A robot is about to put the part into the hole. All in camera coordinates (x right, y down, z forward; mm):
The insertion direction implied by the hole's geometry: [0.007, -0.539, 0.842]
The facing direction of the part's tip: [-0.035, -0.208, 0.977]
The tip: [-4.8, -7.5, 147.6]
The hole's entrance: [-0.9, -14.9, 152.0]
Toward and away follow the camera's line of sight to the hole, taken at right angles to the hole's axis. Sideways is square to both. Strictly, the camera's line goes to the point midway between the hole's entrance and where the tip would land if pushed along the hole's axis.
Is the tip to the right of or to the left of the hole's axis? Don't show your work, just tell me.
left

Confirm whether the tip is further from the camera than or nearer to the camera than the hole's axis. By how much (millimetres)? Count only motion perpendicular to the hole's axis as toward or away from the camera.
4.0 mm further

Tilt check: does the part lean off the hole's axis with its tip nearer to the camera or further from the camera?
further

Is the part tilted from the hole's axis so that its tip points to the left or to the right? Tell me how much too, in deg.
1° left
